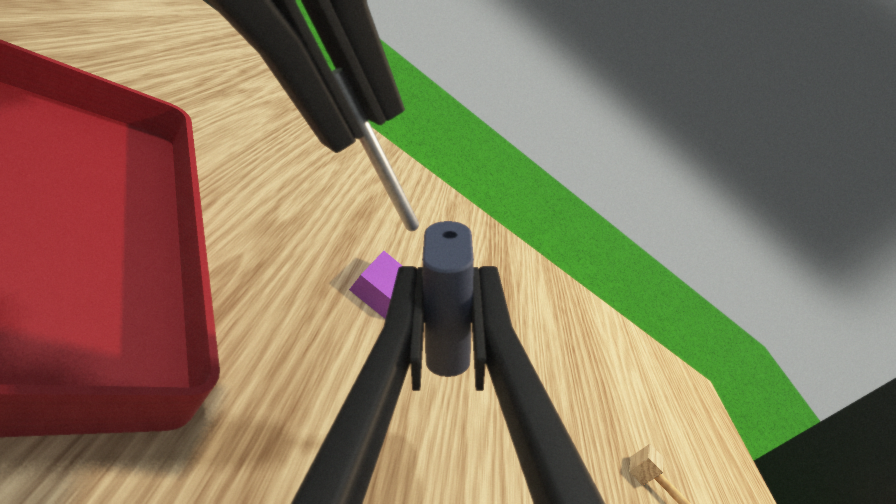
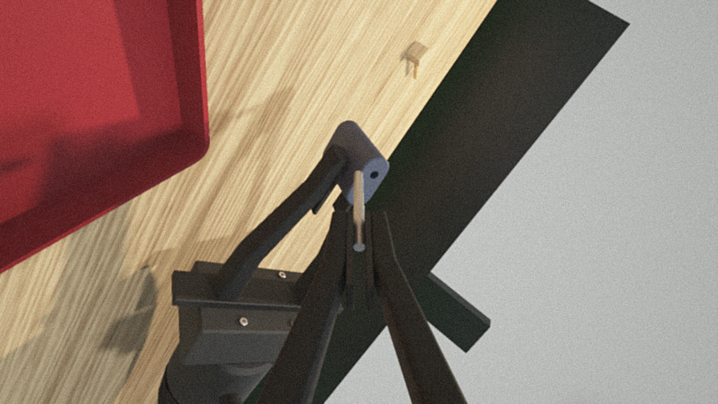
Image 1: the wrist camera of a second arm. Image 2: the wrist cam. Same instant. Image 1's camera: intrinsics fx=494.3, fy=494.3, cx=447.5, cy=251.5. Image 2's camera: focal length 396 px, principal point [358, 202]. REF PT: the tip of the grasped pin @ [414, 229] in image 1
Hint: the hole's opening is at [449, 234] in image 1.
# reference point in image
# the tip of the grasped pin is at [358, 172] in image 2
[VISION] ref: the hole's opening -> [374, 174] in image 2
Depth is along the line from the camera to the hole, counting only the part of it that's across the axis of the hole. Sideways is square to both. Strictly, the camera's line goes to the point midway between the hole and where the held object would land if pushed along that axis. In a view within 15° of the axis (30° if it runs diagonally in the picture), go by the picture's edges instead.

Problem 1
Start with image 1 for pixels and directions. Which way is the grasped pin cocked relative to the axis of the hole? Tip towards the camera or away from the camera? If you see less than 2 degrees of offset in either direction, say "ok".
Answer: Away
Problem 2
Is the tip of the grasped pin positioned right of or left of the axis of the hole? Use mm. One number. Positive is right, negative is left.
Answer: -10.5
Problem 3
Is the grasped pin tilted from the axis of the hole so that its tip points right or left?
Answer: Right
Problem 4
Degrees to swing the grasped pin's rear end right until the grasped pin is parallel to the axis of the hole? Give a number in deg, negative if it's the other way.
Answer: +20.1
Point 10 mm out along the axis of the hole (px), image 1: [449, 204]
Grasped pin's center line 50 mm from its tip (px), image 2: [359, 247]
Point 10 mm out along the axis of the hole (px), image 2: [382, 186]
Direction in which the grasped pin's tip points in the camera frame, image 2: [-0.01, -0.60, 0.80]
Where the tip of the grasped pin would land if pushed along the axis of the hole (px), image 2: [356, 170]
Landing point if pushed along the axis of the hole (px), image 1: [414, 235]
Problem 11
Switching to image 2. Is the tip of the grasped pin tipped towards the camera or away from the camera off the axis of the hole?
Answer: Away
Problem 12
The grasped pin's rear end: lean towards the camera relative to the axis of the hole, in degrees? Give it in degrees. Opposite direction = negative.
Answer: +13.5
